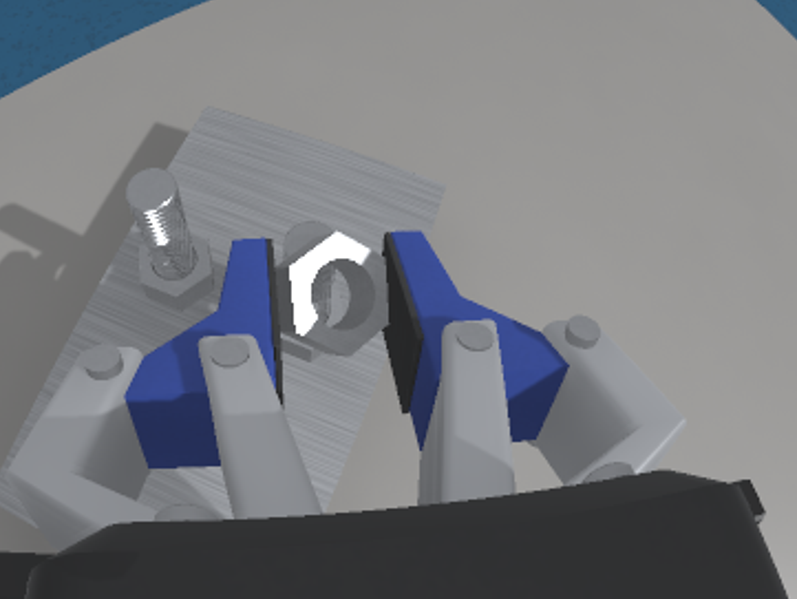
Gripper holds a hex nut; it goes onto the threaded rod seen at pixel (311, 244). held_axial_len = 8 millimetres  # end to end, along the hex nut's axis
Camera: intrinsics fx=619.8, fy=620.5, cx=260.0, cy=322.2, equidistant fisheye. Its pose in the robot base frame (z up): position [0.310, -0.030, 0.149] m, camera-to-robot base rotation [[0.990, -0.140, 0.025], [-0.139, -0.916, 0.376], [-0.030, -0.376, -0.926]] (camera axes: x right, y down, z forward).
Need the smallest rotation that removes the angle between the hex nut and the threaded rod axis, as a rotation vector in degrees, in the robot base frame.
[-25, -17, 0]

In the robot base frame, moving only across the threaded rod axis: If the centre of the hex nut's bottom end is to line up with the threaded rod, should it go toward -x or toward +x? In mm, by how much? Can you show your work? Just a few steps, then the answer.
Move to the right ≈ -2.4 mm, along [0.96, -0.27, 0.00]
Move further from the camera ≈ 11.5 mm, along [0.27, 0.96, 0.00]
x: -2.4 × 0.96 + 11.5 × 0.27 = 0.8 mm
=> 0.8 mm +x

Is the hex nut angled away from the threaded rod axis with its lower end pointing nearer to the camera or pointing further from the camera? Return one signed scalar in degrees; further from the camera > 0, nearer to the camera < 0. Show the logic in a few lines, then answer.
Lower end at [320, 295]
10 mm back along its center line: [348, 293]
If it were straight, that would be at [324, 267]
The difference has a component of 19.8 px nearer to the camera
At about 6.24 px/mm, that's 19.8 / 6.24 = 3.2 mm
Its upper end leans asin(3.2 / 10) = 19° that way, so its lower end points further from the camera
=> +19

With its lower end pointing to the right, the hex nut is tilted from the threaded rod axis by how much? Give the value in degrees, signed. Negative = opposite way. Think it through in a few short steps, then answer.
Lower end at [320, 295]
10 mm back along its center line: [348, 293]
If it were straight, that would be at [324, 267]
The difference has a component of 26.9 px to the right
At about 6.94 px/mm, that's 26.9 / 6.94 = 3.9 mm
Its upper end leans asin(3.9 / 10) = 23° that way, so its lower end points to the left
=> -23

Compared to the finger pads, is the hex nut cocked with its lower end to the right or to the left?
left

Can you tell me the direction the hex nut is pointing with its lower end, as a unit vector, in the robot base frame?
[-0.29, 0.41, -0.87]

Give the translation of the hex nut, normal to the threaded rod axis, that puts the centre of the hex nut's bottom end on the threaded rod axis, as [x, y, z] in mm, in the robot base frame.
[0.8, 11.7, 0.0]

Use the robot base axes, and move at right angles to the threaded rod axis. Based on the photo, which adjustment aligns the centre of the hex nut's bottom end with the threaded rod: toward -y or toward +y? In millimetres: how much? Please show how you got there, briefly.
Move to the right ≈ -2.4 mm, along [0.96, -0.27, 0.00]
Move further from the camera ≈ 11.5 mm, along [0.27, 0.96, 0.00]
y: -2.4 × -0.27 + 11.5 × 0.96 = 11.7 mm
=> 11.7 mm +y

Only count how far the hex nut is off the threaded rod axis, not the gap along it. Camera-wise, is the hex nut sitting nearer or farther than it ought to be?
nearer

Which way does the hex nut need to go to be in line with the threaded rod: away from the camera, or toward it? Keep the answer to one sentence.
It needs to go away from the camera.

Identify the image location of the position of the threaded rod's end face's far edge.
[314, 220]

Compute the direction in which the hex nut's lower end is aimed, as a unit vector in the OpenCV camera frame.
[-0.31, -0.01, 0.95]

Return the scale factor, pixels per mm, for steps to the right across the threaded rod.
5.8

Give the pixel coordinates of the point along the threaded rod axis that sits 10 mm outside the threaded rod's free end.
[314, 213]

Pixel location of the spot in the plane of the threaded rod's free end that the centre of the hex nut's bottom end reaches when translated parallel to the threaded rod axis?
[318, 306]
